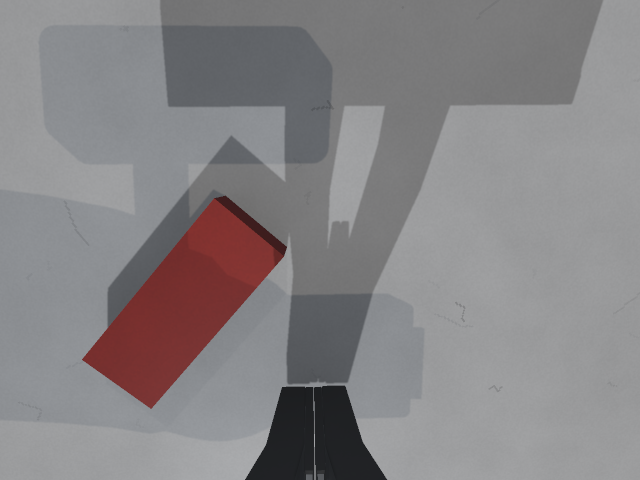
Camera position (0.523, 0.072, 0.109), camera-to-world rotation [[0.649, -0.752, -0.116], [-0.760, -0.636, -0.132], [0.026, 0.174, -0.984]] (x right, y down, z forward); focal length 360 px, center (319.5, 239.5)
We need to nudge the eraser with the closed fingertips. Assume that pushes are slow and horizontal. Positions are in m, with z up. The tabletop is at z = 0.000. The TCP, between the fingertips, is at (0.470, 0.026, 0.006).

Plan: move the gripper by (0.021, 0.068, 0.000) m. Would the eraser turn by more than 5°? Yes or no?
Yes

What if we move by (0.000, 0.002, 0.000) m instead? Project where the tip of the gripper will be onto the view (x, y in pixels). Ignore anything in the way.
(307, 398)
